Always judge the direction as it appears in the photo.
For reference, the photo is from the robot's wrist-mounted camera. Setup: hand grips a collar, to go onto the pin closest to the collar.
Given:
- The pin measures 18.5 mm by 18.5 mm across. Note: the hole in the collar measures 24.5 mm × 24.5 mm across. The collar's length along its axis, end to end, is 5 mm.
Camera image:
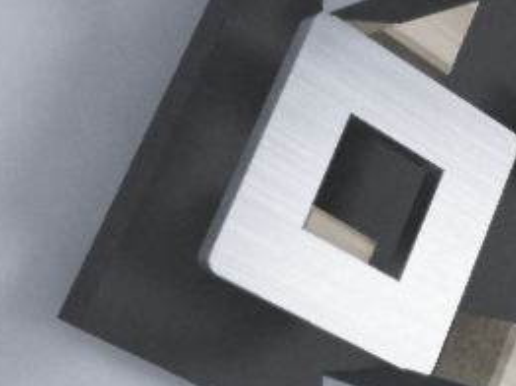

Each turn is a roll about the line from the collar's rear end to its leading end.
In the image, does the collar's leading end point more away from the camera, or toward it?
away
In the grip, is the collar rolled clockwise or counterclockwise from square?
clockwise
